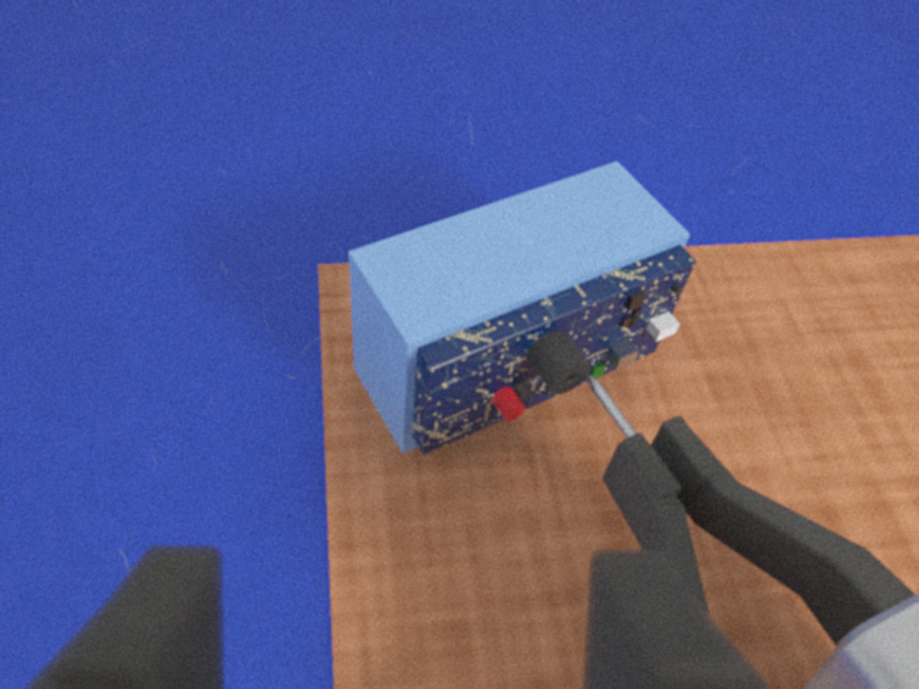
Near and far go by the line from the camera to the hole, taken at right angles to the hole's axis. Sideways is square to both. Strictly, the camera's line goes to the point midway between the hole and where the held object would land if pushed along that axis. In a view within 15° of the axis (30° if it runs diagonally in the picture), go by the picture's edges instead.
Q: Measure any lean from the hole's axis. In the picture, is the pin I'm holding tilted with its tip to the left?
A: No

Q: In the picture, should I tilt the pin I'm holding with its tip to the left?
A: Yes

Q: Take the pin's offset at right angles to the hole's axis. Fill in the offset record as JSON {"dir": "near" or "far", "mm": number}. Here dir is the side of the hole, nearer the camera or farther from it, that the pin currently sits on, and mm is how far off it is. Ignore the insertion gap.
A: {"dir": "far", "mm": 3}

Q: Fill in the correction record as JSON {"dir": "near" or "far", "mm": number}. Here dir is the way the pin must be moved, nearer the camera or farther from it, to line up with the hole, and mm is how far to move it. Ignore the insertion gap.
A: {"dir": "near", "mm": 3}

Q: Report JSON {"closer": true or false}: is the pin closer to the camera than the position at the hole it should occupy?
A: {"closer": false}

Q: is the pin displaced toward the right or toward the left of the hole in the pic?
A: toward the right

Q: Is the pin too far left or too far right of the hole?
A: right

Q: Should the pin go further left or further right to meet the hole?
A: left
